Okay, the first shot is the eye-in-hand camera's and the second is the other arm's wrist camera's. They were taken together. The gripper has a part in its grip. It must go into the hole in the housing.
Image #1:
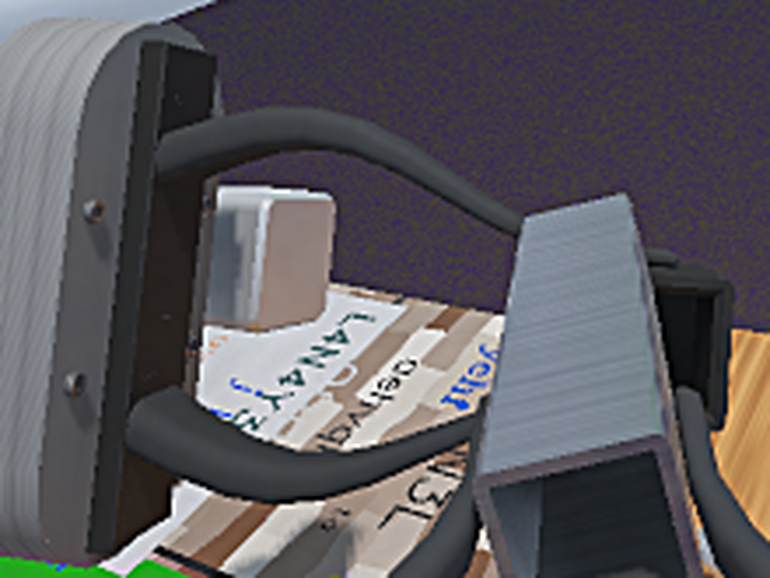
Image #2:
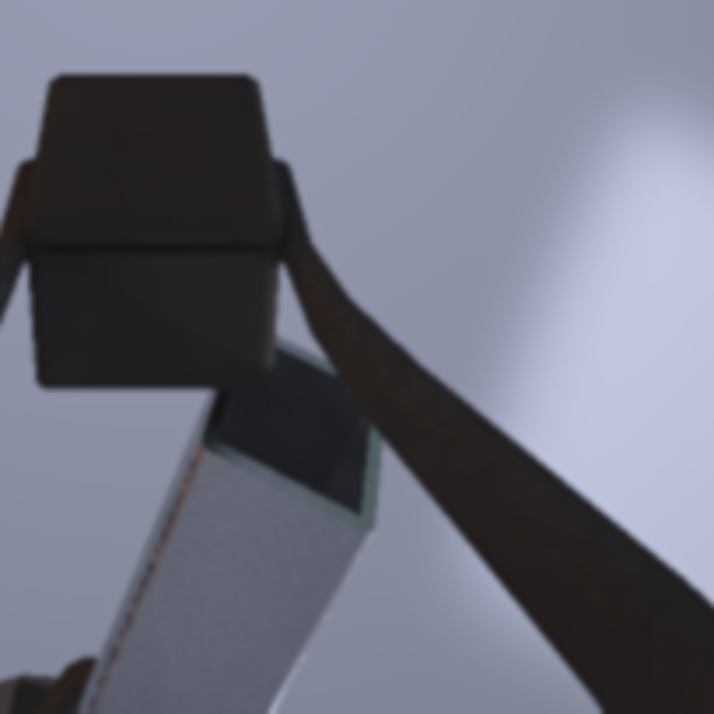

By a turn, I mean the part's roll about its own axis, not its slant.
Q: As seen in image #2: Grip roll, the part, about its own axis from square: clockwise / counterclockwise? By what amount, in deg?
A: clockwise, 13°
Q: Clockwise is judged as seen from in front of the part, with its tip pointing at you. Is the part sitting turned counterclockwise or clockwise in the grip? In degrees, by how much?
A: clockwise, 13°
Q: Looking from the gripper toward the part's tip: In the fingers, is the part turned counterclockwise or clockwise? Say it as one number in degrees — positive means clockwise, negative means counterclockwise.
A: -13
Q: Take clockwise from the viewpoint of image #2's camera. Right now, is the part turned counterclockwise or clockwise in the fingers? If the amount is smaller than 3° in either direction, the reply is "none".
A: clockwise
